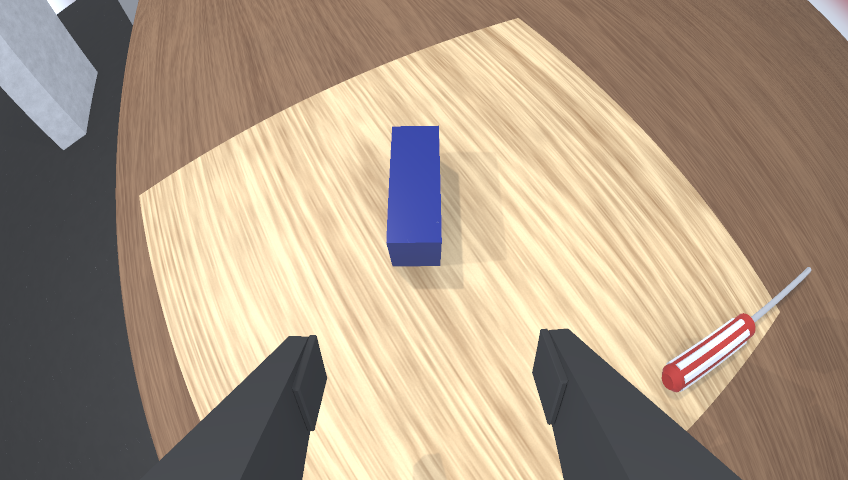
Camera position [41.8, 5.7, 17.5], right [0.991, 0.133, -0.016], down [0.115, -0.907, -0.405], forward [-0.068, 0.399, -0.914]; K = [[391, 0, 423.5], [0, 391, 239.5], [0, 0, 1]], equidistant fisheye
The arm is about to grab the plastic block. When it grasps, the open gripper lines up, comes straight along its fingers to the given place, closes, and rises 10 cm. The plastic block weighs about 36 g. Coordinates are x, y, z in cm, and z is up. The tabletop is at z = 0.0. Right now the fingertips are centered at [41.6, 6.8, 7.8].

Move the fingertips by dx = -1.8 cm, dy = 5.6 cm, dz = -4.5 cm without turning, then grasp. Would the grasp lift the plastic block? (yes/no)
no

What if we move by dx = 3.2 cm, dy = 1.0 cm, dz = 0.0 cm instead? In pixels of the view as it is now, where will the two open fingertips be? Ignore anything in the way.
[453, 335] and [643, 320]

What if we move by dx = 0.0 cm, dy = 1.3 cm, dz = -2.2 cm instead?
[348, 326] and [520, 321]
